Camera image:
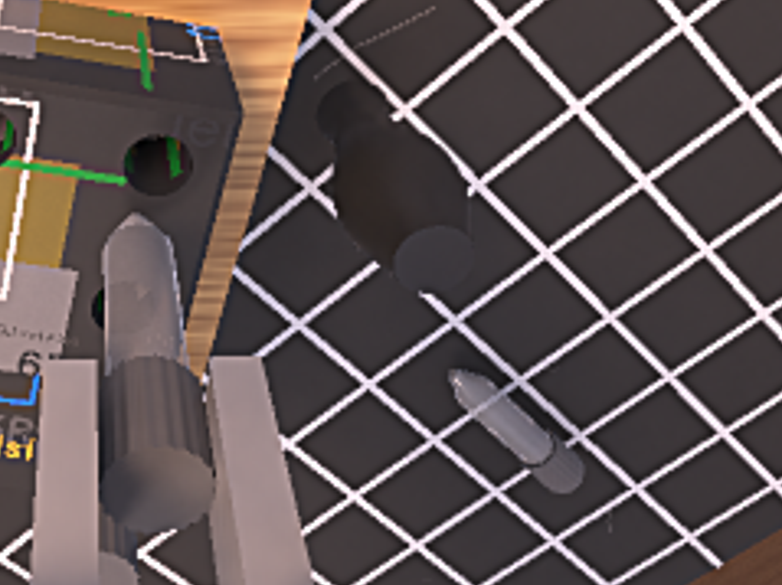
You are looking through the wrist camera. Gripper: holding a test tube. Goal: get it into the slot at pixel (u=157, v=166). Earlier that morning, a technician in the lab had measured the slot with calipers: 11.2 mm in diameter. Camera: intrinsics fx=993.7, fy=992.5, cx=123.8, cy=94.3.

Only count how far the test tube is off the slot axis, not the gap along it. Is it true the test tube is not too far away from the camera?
No
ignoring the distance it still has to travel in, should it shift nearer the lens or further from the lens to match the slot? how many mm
nearer the lens, 8.9 mm
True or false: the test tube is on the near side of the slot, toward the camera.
False
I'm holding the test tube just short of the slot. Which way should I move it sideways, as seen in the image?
Right.
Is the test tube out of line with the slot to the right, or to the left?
left
